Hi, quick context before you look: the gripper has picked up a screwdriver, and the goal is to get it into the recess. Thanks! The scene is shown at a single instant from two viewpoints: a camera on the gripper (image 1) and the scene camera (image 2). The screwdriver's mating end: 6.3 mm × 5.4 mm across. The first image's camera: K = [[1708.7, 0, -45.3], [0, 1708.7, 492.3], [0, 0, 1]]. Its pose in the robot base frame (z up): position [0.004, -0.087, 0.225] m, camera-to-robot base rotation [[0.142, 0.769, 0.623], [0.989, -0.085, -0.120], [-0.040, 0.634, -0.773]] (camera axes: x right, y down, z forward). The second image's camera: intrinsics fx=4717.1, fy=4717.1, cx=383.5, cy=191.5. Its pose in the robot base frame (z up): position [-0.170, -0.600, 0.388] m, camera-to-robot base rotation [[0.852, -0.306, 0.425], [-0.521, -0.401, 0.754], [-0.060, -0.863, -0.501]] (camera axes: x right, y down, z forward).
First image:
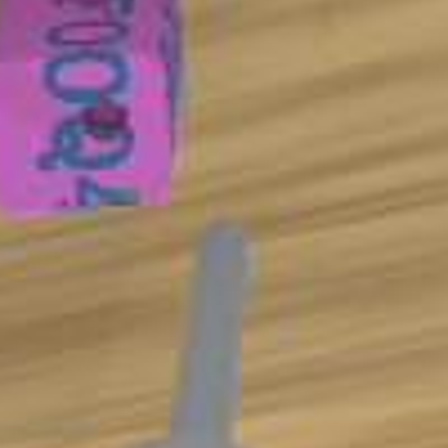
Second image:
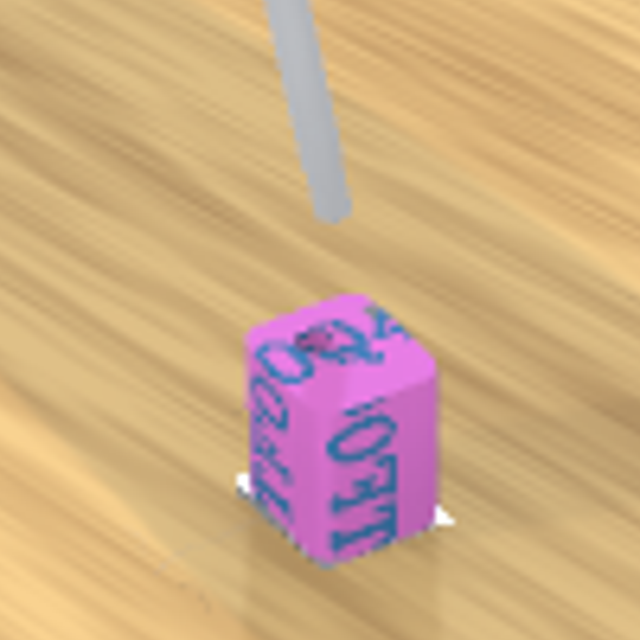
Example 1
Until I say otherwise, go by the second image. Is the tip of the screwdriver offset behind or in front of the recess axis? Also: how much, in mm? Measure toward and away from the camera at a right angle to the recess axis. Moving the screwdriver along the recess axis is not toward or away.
18.5 mm behind

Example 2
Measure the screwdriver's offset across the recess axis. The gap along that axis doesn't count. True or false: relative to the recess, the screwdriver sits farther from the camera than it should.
True

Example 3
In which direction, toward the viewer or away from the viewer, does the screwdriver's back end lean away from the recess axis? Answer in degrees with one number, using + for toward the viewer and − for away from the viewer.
7

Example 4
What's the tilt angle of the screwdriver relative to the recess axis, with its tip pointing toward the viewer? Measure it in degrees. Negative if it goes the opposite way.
-7
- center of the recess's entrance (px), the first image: (105, 119)
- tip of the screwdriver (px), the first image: (224, 238)
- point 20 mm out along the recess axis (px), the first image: (93, 201)
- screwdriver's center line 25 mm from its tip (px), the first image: (214, 318)
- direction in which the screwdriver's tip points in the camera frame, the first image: [0.18, -0.48, 0.86]
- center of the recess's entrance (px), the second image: (314, 341)
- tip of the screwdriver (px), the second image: (333, 211)
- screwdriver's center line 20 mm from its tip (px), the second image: (310, 109)
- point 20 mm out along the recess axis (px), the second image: (312, 228)
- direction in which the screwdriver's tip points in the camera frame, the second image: [0.16, 0.74, 0.66]
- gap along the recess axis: 9.8 mm
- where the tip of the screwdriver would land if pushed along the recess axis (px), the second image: (334, 266)
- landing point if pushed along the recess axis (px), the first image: (225, 197)

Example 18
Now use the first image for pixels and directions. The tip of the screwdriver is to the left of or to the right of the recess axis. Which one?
right

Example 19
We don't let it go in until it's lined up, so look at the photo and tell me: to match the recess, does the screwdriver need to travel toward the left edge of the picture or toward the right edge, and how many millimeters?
Toward the left edge, 15.9 mm

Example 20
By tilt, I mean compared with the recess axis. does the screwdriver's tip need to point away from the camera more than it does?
no

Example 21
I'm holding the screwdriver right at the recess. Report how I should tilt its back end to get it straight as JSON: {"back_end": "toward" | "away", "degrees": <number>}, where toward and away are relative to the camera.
{"back_end": "away", "degrees": 11}
